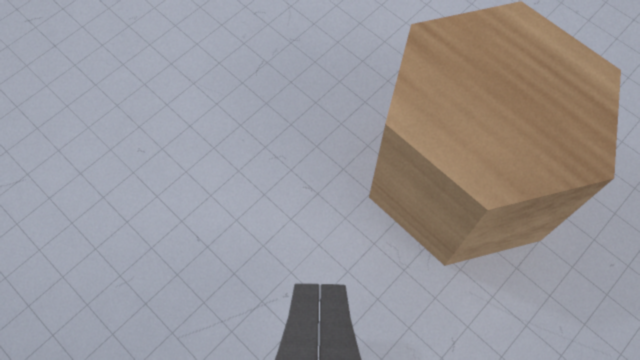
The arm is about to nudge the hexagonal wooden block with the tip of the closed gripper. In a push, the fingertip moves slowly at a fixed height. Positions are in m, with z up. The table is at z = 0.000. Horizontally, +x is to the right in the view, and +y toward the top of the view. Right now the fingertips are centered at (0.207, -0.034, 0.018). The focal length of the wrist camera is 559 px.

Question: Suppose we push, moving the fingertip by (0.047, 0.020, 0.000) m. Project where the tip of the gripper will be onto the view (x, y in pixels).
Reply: (530, 208)

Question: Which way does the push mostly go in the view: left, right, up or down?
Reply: right

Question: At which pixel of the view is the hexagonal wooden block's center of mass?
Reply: (480, 140)

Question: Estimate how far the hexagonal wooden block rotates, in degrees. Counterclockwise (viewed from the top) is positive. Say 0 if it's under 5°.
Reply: 35

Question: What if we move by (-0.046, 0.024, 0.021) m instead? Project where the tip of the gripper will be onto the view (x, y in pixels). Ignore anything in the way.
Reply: (80, 148)

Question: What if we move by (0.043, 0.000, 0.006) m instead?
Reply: (533, 289)

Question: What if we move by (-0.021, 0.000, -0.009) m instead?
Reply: (223, 303)
